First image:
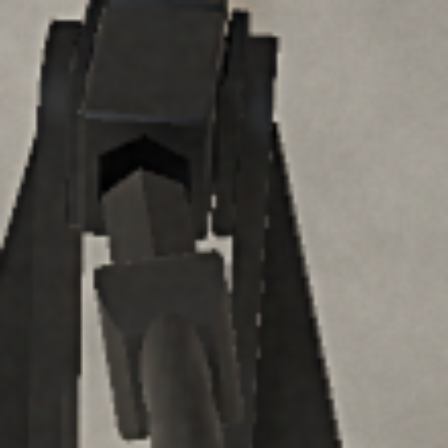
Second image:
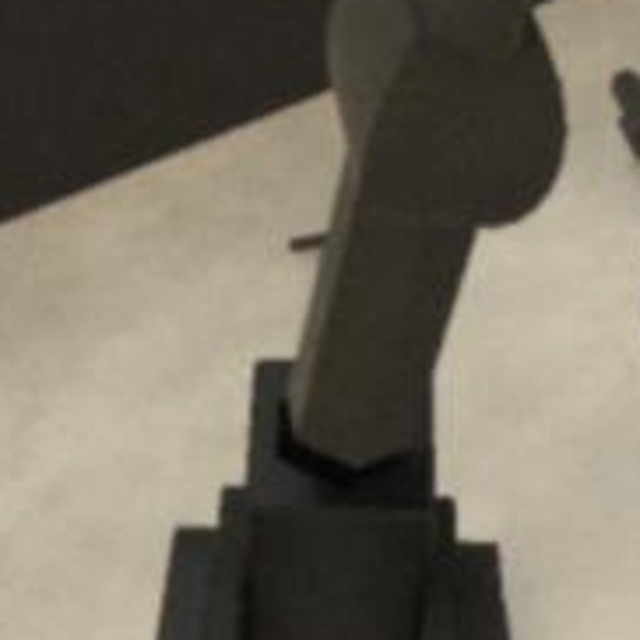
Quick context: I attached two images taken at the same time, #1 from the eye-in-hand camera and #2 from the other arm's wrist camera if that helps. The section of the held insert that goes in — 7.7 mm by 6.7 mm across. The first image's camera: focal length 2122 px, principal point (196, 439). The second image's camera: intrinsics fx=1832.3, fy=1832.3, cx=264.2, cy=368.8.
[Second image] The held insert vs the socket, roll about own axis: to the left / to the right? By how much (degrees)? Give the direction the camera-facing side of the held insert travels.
7.9 degrees right
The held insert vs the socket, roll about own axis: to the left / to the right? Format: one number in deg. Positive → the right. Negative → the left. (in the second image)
+7.9
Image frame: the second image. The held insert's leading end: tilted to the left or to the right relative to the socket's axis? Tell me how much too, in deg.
9.3 degrees left
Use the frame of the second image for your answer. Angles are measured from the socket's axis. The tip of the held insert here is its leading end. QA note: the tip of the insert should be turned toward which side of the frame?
Right
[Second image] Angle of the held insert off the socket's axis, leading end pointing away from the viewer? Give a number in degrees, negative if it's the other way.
-7.6
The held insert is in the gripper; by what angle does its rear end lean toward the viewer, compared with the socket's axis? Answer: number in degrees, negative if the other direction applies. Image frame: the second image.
-7.6
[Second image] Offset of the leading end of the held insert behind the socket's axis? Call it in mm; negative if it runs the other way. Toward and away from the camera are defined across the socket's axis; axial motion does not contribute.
-1.3
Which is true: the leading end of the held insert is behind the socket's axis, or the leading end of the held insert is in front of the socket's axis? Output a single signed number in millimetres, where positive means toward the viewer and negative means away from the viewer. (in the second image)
+1.3
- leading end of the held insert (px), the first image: (145, 209)
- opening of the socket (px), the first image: (144, 180)
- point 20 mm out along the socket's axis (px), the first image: (120, 326)
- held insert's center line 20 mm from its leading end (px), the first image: (166, 330)
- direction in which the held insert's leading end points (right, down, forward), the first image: [-0.10, -0.54, 0.84]
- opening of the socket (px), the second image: (341, 431)
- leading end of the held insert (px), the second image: (348, 422)
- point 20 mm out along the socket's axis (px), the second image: (355, 167)
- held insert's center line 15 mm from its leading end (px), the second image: (407, 206)
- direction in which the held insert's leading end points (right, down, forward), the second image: [-0.18, 0.76, 0.63]
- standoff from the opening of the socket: 2.3 mm
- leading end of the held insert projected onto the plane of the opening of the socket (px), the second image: (346, 448)
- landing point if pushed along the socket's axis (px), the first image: (147, 193)
